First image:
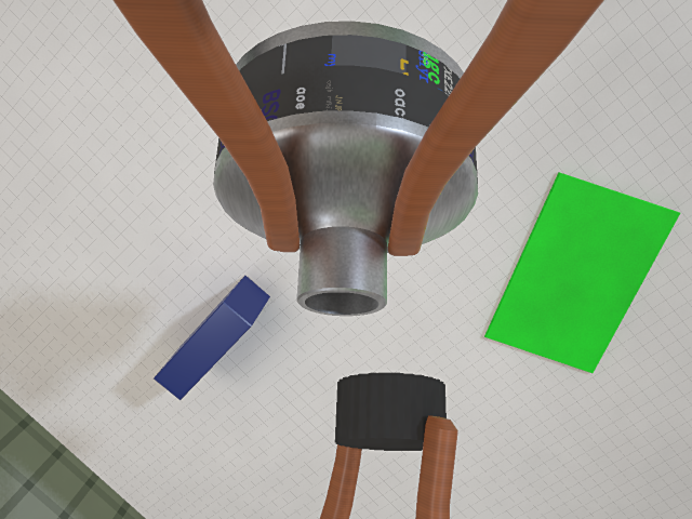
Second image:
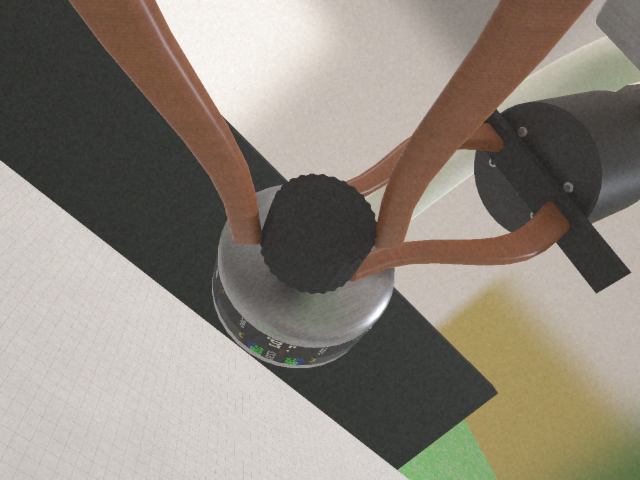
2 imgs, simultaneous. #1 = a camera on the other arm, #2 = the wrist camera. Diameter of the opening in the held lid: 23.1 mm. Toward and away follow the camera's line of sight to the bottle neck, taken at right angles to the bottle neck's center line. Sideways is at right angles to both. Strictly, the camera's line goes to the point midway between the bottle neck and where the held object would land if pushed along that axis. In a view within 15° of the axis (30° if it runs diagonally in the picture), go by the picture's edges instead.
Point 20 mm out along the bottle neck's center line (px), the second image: [348, 181]
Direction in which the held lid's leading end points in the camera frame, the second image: [-0.28, 0.52, 0.81]
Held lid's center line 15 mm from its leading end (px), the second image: [325, 218]

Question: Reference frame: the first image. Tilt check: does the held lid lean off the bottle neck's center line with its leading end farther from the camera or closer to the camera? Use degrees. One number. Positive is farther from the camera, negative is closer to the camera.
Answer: +2

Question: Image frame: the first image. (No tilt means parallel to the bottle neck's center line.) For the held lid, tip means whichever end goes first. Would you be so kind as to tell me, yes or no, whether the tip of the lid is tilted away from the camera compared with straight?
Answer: Yes
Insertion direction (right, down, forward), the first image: [0.03, -0.93, 0.37]
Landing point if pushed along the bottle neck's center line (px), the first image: [391, 327]
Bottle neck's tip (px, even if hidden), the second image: [330, 217]
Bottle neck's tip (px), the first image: [341, 304]
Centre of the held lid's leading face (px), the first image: [390, 384]
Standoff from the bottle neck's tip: 15.4 mm
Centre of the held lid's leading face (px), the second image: [309, 248]
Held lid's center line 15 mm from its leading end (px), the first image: [390, 444]
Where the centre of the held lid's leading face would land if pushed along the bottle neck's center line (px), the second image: [297, 272]

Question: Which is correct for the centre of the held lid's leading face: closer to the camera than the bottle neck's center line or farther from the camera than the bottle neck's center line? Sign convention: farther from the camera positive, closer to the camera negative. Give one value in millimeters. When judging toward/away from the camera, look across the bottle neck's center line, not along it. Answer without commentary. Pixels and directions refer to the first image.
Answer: +20.5

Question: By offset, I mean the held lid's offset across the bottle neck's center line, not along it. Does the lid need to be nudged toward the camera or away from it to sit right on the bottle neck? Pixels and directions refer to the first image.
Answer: Toward it
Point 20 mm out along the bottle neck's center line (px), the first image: [338, 388]

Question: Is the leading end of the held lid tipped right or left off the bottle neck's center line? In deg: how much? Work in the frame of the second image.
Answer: Left, 1 degree

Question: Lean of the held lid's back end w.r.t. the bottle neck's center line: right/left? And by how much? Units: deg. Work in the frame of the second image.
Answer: Right, 1 degree
